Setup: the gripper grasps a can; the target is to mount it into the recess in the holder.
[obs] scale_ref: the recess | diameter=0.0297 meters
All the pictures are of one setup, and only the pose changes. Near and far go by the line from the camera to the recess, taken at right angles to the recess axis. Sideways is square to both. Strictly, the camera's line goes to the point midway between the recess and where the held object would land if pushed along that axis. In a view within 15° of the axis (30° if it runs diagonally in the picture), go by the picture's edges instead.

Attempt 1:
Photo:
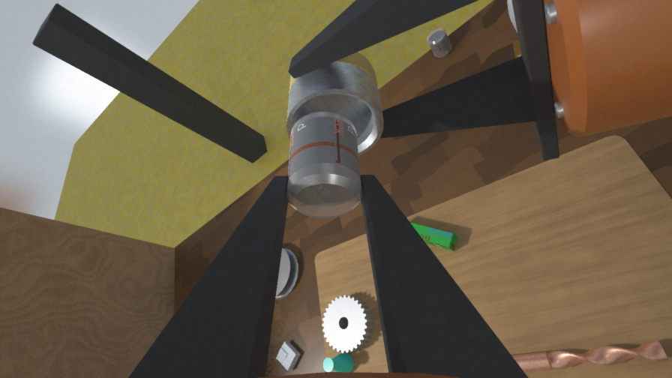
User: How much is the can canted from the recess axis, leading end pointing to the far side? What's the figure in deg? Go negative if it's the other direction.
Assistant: 0
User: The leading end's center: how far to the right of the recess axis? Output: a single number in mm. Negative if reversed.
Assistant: -4.3
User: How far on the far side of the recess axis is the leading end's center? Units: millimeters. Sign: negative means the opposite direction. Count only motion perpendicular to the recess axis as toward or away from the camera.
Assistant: -4.3
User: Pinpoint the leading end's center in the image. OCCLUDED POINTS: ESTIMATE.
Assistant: [323, 132]

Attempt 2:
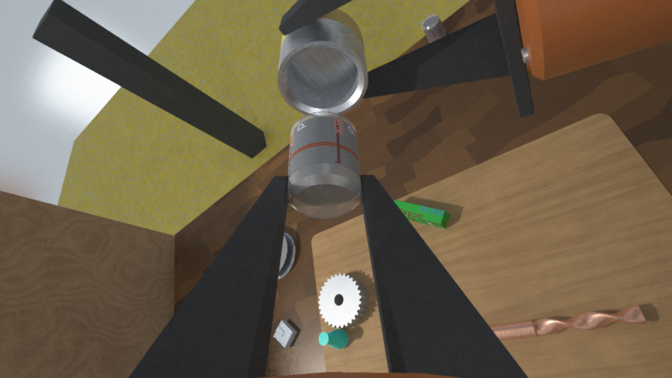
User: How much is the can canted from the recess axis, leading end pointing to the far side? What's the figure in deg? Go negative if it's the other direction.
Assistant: 0
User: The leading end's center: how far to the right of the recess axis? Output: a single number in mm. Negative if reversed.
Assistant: 0.0
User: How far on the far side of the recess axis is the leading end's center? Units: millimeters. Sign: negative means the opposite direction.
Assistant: 0.0
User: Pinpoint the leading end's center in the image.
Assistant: [323, 132]

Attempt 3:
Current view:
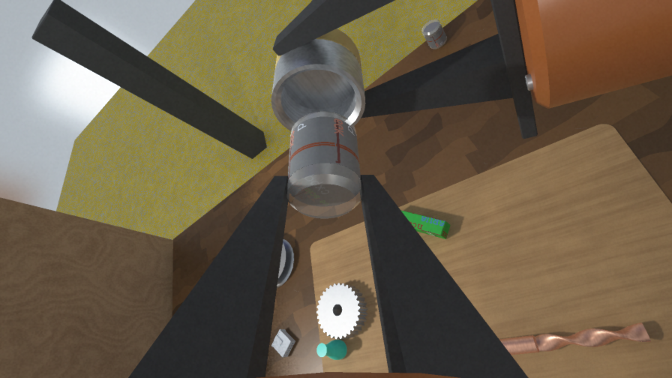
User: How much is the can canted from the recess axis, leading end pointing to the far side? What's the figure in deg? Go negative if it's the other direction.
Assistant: 0
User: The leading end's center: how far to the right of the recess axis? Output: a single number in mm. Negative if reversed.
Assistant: 1.8
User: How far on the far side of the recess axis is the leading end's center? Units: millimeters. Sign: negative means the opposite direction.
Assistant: -2.2
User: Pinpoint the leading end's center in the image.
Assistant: [323, 132]

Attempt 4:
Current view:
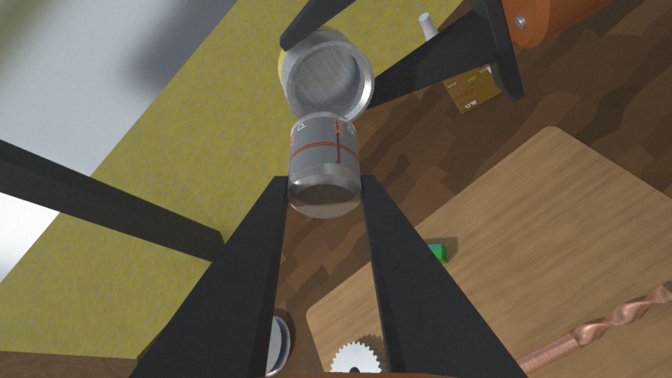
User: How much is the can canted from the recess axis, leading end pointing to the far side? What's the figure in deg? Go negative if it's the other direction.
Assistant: -9
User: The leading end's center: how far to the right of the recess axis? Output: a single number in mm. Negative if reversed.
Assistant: -10.7
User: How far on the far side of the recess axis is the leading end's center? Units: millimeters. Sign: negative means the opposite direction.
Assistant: 1.4
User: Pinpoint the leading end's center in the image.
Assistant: [323, 132]

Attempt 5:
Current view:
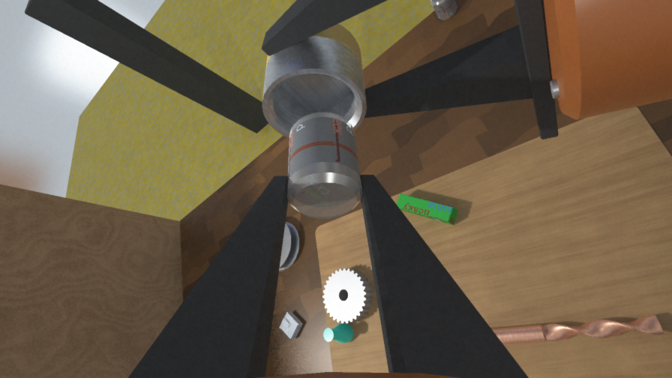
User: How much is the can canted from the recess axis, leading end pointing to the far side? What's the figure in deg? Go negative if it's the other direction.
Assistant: 7
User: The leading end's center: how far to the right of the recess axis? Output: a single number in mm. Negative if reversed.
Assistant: 2.6
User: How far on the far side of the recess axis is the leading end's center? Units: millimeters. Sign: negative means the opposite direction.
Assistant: 5.1
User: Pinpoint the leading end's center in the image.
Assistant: [322, 133]

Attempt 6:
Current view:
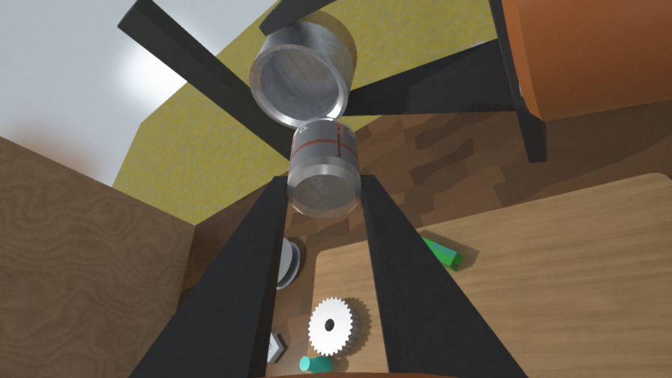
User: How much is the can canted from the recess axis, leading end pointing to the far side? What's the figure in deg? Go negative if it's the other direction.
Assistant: 11
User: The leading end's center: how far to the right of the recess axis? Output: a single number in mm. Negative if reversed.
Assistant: 14.8
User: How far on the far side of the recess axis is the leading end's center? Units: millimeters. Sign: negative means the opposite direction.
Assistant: 7.1
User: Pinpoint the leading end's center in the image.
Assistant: [324, 140]

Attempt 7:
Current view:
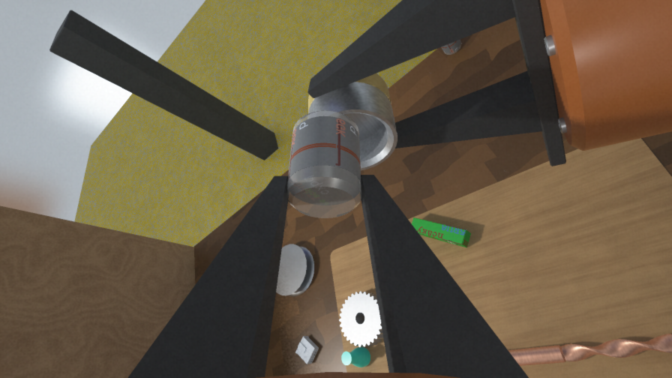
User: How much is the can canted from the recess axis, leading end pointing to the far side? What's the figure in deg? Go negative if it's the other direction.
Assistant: -2
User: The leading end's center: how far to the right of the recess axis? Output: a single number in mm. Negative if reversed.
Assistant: -9.6
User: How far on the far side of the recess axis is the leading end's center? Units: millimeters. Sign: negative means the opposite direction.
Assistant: -16.5
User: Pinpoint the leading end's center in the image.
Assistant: [326, 130]

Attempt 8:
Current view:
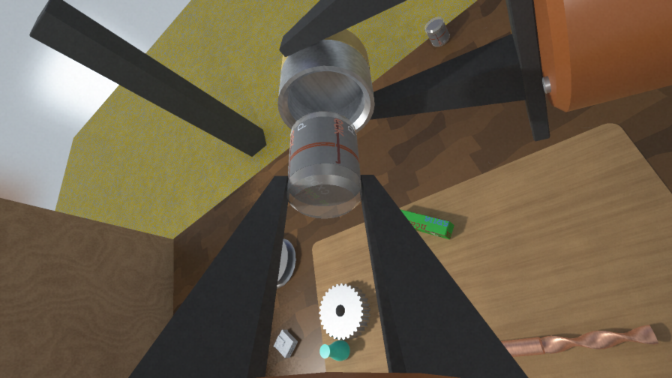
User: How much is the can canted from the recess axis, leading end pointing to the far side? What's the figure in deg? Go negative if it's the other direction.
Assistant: 0
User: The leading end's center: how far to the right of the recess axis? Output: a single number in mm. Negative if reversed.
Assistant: -1.2
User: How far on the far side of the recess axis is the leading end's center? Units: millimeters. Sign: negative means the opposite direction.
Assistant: -0.6
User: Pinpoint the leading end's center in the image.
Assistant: [323, 132]
